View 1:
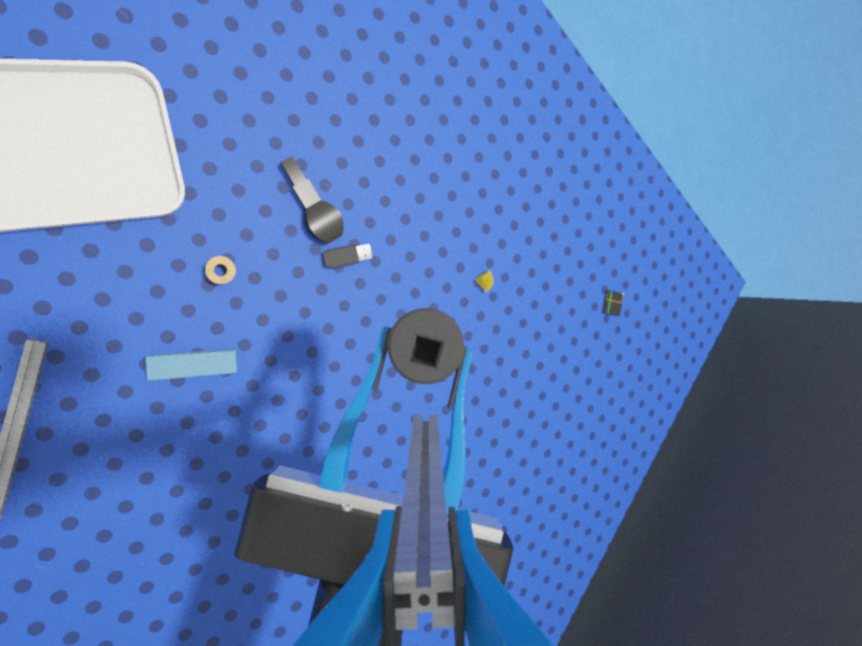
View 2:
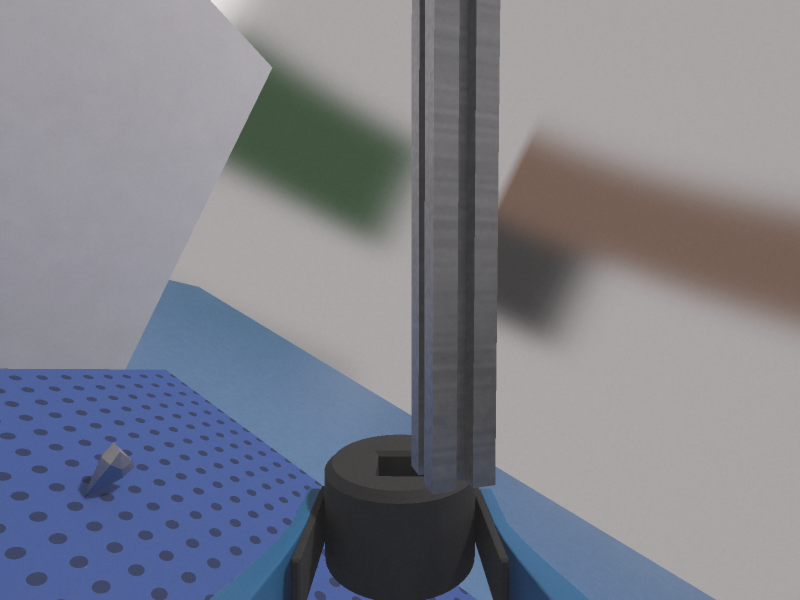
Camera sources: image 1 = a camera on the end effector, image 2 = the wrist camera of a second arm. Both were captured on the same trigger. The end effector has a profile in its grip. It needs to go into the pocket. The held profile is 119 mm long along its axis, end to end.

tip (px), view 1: (426, 426)
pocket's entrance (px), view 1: (426, 351)
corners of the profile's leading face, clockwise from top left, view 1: (413, 415), (437, 414), (438, 437), (414, 438)
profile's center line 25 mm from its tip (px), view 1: (425, 443)
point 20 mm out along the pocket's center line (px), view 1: (425, 356)
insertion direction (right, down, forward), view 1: [-0.01, -0.03, 1.00]
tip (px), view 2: (451, 474)
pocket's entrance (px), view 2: (402, 462)
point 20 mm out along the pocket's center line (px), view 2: (402, 375)
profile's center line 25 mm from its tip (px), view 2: (452, 316)
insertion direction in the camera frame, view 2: [0.00, 1.00, 0.04]
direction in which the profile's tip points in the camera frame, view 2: [0.00, 1.00, 0.05]
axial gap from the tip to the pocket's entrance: 10.7 mm
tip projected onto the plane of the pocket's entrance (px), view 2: (450, 541)
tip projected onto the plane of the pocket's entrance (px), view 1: (426, 420)

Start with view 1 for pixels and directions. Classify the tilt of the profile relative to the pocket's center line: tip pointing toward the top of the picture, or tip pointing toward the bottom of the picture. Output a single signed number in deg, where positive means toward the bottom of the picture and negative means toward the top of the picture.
0

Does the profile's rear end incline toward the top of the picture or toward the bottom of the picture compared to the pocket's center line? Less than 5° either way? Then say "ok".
ok

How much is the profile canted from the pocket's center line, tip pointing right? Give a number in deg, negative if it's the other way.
0

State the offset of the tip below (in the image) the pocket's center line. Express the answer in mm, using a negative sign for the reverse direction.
30.7

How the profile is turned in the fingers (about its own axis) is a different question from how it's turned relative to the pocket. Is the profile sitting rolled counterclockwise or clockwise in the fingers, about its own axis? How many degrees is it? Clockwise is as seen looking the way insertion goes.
3° counterclockwise

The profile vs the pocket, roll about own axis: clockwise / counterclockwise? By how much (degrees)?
17° counterclockwise

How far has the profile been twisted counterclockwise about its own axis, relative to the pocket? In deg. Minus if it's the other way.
17
